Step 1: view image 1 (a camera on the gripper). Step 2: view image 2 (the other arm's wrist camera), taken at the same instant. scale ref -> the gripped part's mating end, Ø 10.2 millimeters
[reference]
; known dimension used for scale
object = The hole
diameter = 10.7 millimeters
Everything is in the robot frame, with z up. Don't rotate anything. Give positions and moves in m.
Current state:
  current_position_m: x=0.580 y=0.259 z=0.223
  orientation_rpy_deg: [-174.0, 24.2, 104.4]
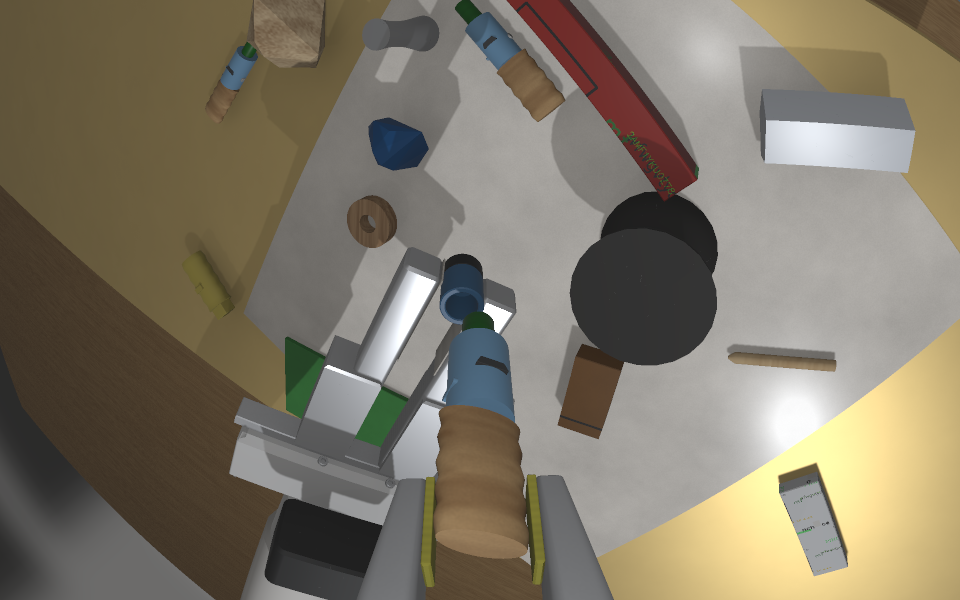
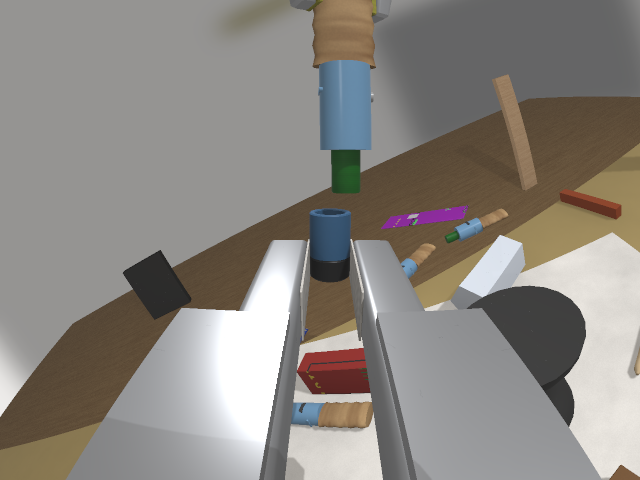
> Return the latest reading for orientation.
[-174.0, 24.2, 104.4]

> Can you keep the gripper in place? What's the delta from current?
x=0.000 y=0.000 z=0.000
